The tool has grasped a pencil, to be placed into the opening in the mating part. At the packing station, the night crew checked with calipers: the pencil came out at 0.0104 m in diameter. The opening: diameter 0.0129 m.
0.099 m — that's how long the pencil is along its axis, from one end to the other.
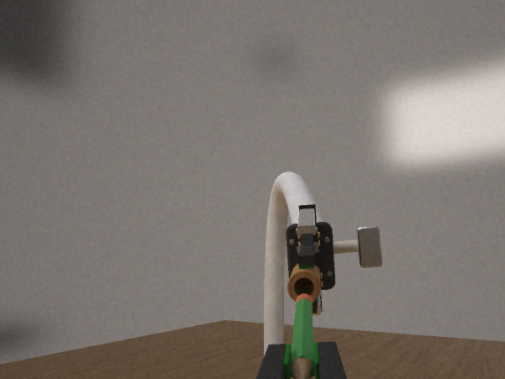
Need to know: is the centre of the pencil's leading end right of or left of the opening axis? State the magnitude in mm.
Right, 0.6 mm
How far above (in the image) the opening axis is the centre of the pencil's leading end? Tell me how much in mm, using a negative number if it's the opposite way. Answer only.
-6.0
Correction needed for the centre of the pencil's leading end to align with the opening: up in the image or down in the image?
Up
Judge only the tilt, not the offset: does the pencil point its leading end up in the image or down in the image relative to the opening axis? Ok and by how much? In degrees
Up, 1°
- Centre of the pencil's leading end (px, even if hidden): [304, 301]
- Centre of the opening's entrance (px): [304, 287]
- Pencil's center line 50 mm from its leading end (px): [303, 332]
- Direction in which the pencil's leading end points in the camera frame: [-0.01, -0.07, 1.00]
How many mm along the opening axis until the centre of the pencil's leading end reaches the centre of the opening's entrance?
Hard to tell when looking along the axis: roughly 4 to 29 mm. A side view would settle it.
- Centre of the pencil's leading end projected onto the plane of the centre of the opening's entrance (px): [304, 296]
